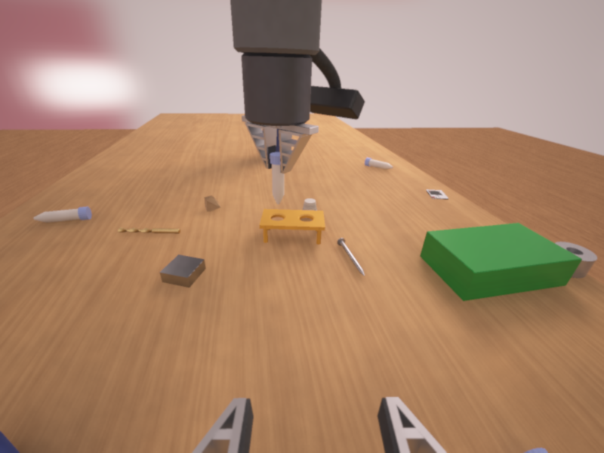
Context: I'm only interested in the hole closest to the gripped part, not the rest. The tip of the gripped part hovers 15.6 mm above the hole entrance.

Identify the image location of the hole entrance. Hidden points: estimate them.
(277, 216)
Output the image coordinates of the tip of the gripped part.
(278, 203)
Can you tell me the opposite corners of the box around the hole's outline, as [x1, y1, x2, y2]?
[270, 213, 284, 220]
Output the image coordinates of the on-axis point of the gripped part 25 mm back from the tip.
(278, 182)
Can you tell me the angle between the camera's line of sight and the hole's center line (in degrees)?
62°
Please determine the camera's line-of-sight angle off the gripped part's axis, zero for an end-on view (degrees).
65°
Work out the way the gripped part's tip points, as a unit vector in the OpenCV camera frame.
[-0.03, 0.87, 0.49]
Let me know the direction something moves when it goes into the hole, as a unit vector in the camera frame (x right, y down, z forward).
[-0.03, 0.87, 0.49]
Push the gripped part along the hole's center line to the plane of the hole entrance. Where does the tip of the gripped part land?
(278, 216)
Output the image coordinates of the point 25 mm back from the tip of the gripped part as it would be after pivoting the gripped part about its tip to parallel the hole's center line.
(278, 182)
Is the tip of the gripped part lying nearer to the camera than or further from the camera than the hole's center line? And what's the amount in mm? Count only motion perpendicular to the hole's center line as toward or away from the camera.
Can't tell exactly from this view: probably between 7.0 mm nearer and 4.0 mm further. A closer look or another angle would help.
